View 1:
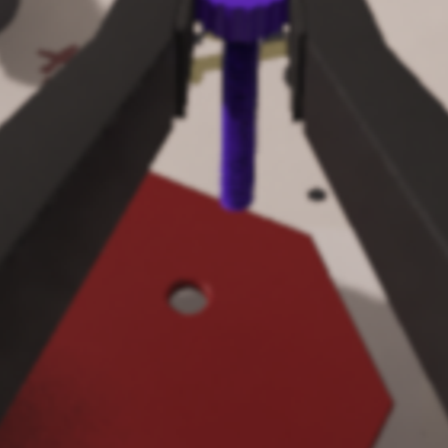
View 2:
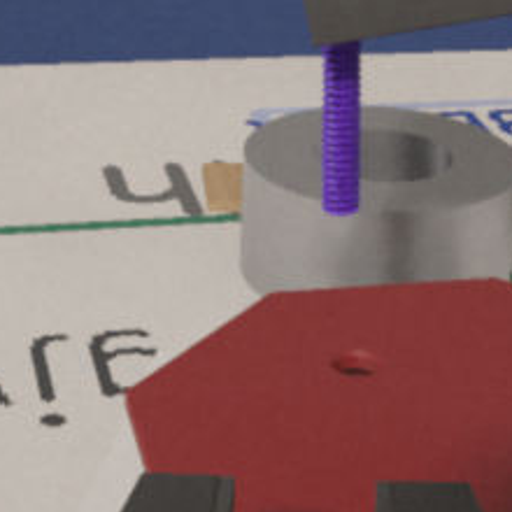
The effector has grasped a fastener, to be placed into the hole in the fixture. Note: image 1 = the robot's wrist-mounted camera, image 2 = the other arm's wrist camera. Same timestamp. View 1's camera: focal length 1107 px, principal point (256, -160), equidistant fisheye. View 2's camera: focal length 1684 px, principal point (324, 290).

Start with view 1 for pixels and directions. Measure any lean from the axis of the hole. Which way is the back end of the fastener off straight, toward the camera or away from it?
Away from the camera, by 3°.

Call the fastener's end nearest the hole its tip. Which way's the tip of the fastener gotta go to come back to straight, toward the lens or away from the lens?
Away
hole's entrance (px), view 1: (188, 295)
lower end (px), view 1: (237, 199)
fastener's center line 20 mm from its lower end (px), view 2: (341, 58)
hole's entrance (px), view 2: (356, 363)
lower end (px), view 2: (340, 209)
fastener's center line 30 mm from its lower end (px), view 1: (241, 28)
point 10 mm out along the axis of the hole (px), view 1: (187, 254)
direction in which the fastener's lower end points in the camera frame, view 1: [-0.03, 0.89, 0.45]

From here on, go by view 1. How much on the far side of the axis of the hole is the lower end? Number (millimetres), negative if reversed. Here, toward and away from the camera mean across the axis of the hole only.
3.4
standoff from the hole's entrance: 18.3 mm
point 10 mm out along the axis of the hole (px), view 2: (361, 293)
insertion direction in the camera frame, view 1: [-0.03, 0.87, 0.50]
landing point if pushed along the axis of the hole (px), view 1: (235, 278)

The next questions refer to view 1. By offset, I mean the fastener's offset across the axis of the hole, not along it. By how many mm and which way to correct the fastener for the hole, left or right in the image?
6.9 mm left
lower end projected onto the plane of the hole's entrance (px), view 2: (332, 336)

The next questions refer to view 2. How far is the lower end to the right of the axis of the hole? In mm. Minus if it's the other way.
-3.4
